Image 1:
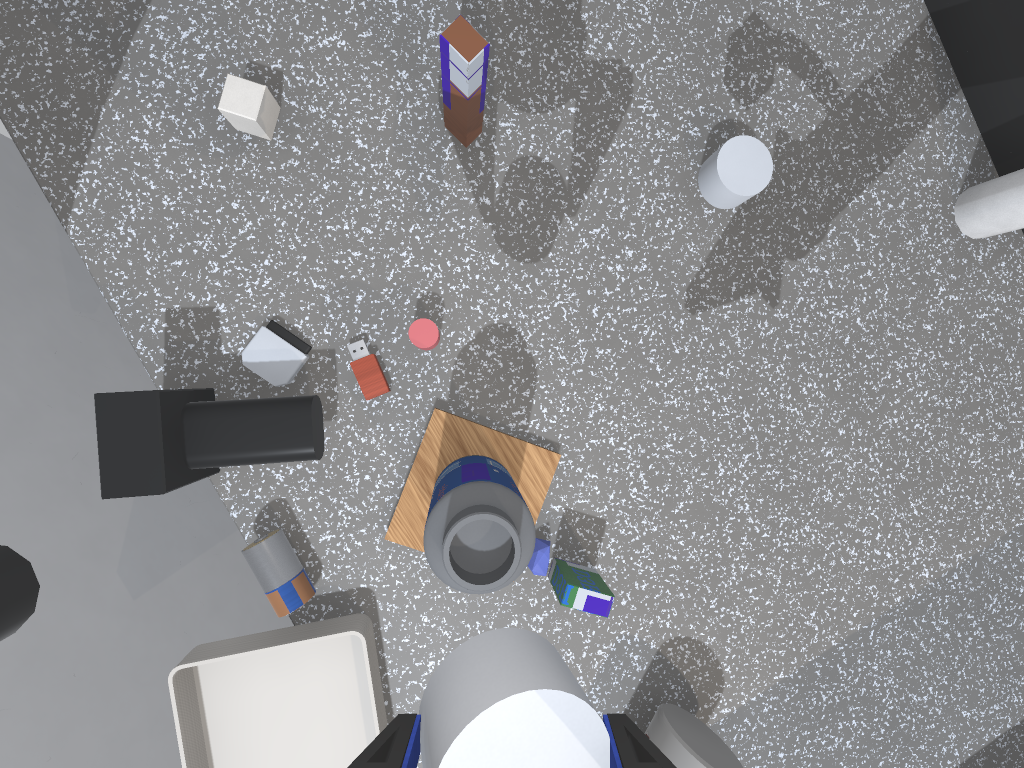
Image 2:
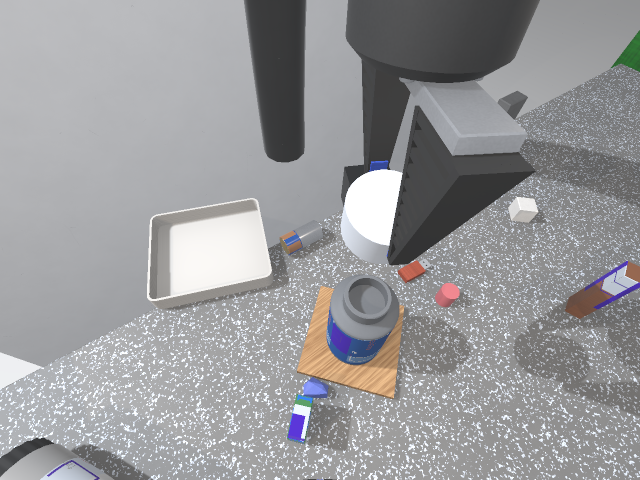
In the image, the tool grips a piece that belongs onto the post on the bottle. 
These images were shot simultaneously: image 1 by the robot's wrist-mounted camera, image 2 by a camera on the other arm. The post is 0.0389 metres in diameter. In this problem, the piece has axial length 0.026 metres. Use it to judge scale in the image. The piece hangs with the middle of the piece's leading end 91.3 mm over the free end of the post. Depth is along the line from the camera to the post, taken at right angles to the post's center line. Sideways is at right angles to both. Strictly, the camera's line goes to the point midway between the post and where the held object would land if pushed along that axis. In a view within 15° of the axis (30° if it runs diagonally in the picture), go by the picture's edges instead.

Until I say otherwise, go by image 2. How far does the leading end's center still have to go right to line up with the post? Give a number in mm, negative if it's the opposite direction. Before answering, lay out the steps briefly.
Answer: Leading end at (378, 228), post at (368, 295)
Gap along the axis ≈ 91.3 mm
Pushed straight on, it lands at (358, 295)
Its miss has a component of 8.7 px left
Scale that way ≈ 1.26 px/mm
Offset = 8.7 / 1.26 = 6.9 mm
Answer: 6.9
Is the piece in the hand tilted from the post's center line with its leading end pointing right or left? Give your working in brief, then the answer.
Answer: Leading end at (378, 228)
20 mm back along its center line: (386, 211)
If it were straight, that would be at (385, 205)
The difference has a component of 2.5 px right
At about 1.96 px/mm, that's 2.5 / 1.96 = 1.3 mm
Its tail end leans asin(1.3 / 20) = 4° that way, so its leading end points left
Answer: left
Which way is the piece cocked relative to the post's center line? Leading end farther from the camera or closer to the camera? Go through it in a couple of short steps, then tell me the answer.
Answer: If it were straight, the piece would be seen about 38° from end-on
It's seen about 29° from end-on
Its tail end leans 38 - 29 = 9° closer to the camera, so its leading end points farther from the camera
Answer: farther
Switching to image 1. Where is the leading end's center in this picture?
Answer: (497, 704)
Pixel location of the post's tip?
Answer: (482, 552)
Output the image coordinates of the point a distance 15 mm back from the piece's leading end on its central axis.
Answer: (512, 748)
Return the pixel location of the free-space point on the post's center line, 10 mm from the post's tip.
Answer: (483, 560)
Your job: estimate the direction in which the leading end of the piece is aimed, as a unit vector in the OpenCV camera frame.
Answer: [-0.29, -0.03, 0.96]
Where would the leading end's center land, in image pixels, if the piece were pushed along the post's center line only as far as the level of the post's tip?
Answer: (481, 567)
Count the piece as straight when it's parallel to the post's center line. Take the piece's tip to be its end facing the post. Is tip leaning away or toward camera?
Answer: toward
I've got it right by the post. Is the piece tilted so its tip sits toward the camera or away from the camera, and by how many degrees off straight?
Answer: Tip toward the camera, 2°
